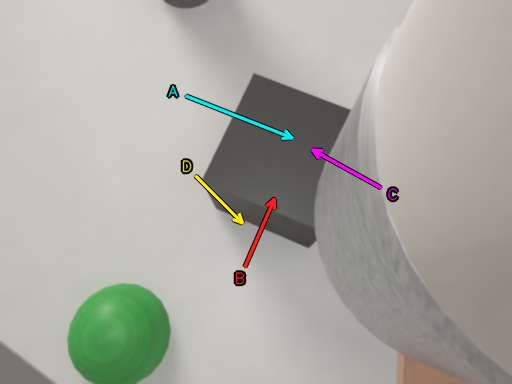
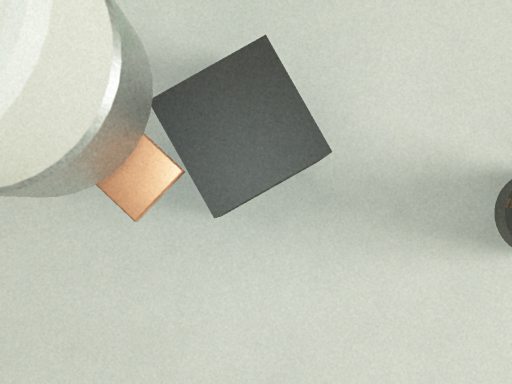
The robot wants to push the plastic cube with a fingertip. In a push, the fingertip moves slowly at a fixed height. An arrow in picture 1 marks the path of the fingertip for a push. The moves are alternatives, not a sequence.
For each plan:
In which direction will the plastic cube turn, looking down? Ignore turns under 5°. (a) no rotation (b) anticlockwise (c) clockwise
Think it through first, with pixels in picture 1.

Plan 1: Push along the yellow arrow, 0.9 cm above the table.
Center of mass: (283, 168)
Path: (196, 176) to (242, 222)
Looking along the push, its line passes 3.6 cm right of the center of mass.
Pushing on the right turns it counterclockwise.
Answer: b

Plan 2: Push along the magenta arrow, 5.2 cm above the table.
Center of mass: (283, 168)
Path: (380, 187) to (313, 150)
Looking along the push, its line passes 1.0 cm right of the center of mass.
Pushing on the right turns it counterclockwise.
Answer: b
